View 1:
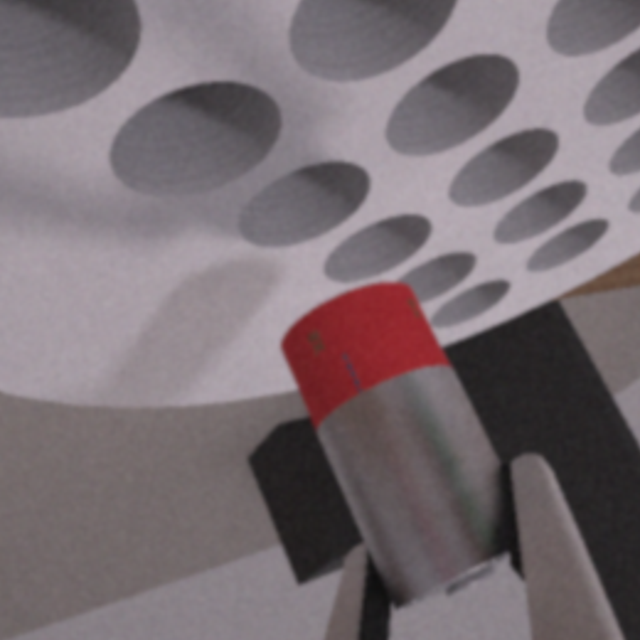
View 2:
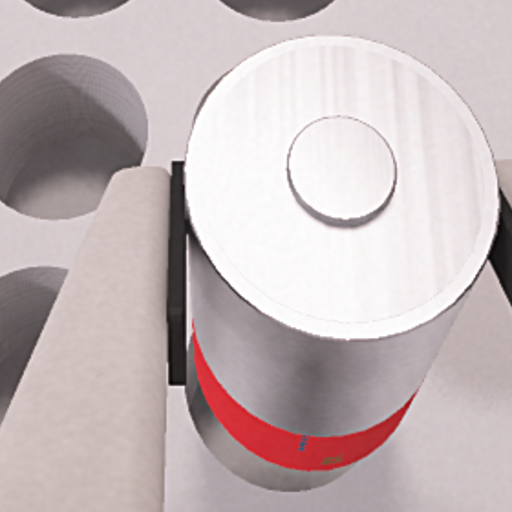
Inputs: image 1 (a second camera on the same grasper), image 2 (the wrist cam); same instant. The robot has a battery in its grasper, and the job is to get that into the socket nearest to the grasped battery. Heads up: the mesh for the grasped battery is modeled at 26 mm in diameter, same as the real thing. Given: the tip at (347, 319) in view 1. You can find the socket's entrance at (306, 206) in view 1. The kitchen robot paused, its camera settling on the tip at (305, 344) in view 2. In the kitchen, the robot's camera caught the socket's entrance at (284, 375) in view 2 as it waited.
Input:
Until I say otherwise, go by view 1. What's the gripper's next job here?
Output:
Shift the battery 2 mm to the right and 2 mm further from the camera. Then slide it straight in.
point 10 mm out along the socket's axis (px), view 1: (326, 249)
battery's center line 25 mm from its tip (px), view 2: (319, 272)
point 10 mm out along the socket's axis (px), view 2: (287, 355)
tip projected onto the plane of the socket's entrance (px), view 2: (293, 398)
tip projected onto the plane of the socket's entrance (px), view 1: (294, 205)
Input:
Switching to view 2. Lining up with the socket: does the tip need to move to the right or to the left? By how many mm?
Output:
1 mm left
